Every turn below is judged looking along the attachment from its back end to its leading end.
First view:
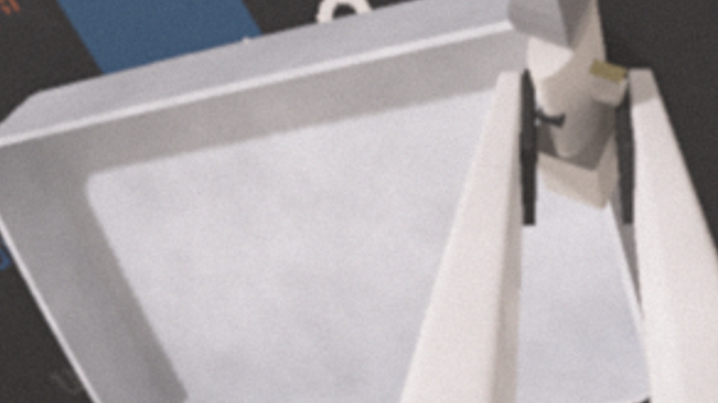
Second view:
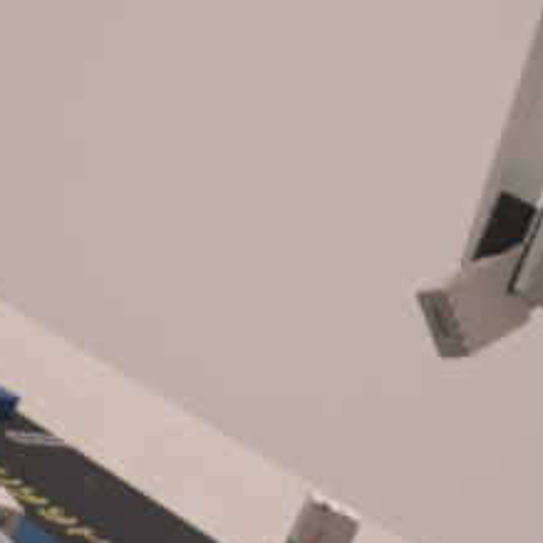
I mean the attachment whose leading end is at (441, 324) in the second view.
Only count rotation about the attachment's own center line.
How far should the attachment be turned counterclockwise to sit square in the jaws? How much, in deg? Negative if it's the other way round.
24
